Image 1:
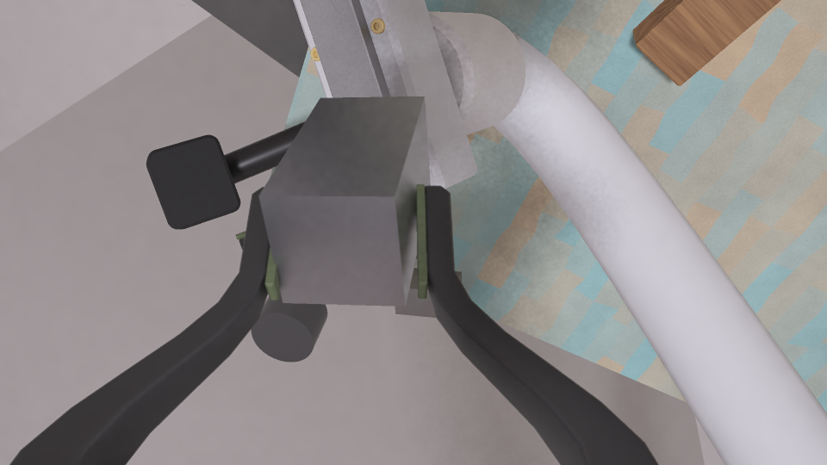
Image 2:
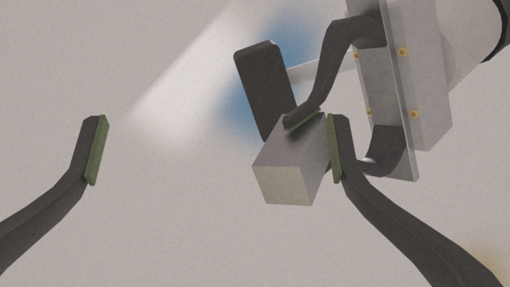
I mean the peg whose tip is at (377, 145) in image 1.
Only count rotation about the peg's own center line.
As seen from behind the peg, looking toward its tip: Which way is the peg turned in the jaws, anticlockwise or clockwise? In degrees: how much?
4 deg anticlockwise
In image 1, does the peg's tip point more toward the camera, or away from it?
away
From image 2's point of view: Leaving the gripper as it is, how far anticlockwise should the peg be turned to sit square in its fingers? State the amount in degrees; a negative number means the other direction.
4
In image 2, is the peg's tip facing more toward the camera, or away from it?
toward
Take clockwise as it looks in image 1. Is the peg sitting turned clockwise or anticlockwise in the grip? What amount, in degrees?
4 deg anticlockwise
